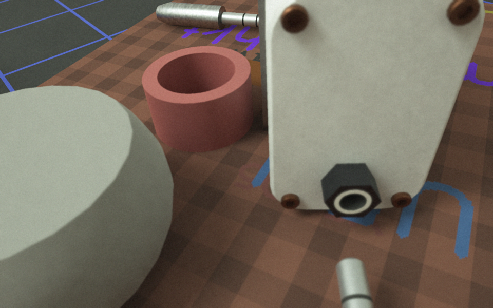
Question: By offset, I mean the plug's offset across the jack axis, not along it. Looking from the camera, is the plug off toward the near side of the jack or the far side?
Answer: Far side

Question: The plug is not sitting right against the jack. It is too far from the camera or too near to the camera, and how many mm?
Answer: Too far from the camera, by 2.3 mm.

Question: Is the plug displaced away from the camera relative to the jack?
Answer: Yes

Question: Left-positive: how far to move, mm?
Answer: -3.5 mm

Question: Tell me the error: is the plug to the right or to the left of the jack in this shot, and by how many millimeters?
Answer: To the left, 3.5 millimeters

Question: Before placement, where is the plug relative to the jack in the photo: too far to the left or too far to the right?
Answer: It's too far to the left.
